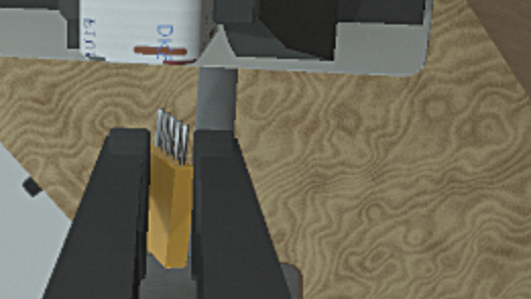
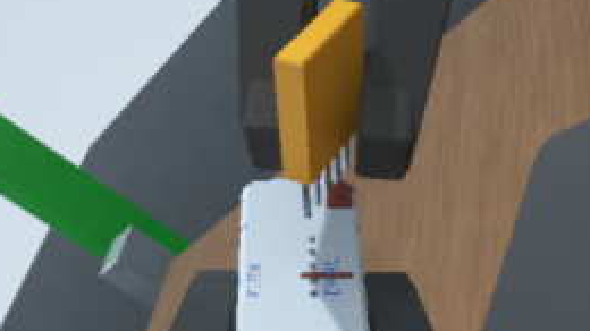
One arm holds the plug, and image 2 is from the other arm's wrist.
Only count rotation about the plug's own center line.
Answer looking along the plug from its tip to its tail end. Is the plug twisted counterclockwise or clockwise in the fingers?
counterclockwise
